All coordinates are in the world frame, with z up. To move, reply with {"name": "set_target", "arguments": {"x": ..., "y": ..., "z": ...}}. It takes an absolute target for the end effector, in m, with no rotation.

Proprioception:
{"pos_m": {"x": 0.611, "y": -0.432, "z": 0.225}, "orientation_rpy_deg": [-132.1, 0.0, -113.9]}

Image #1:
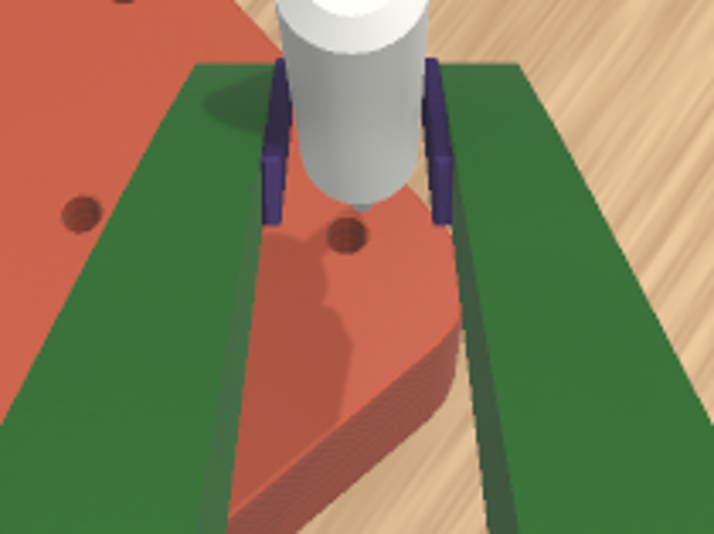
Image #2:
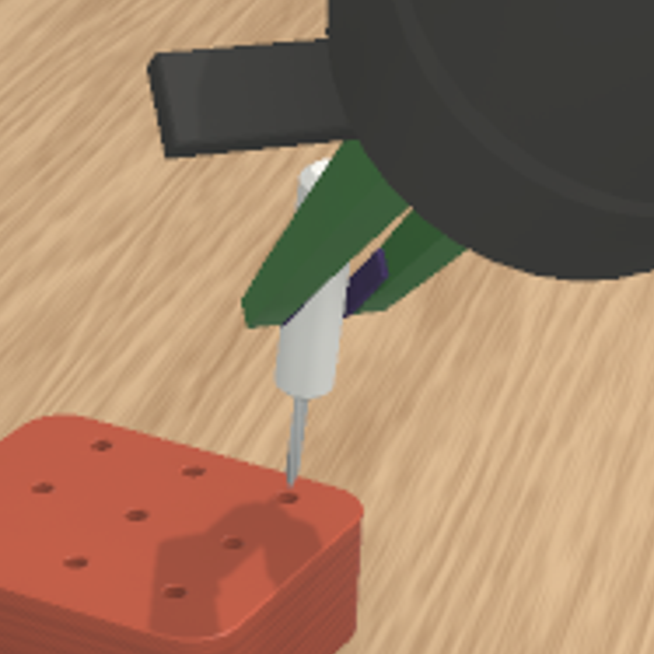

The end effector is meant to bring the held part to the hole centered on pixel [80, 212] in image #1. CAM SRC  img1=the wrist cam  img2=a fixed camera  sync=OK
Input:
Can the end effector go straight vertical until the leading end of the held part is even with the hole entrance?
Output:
{"name": "set_target", "arguments": {"x": 0.611, "y": -0.432, "z": 0.225}}
